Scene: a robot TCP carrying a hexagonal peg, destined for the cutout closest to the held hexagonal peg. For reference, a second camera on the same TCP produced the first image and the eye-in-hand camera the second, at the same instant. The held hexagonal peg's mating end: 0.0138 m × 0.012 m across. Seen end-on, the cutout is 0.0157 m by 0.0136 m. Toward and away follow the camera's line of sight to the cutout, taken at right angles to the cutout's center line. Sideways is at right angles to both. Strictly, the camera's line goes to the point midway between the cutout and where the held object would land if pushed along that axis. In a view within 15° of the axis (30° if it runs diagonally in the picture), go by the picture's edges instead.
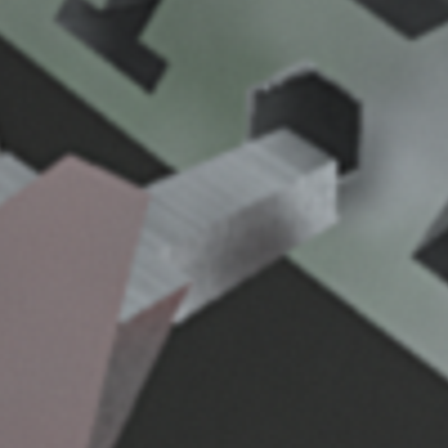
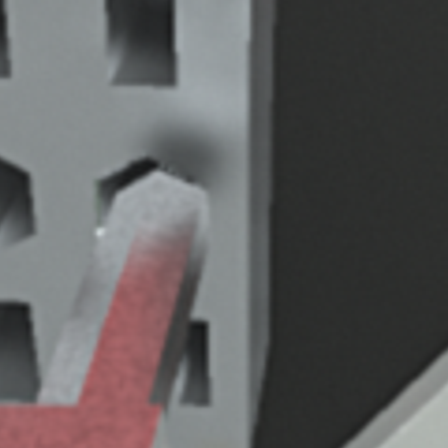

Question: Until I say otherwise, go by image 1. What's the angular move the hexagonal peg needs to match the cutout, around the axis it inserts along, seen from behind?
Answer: 5 degrees clockwise
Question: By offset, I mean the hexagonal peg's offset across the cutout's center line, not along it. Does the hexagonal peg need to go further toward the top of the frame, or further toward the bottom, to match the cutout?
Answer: Further toward the top
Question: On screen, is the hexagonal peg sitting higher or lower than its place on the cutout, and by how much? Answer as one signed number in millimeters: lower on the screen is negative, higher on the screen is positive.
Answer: -5.1 mm
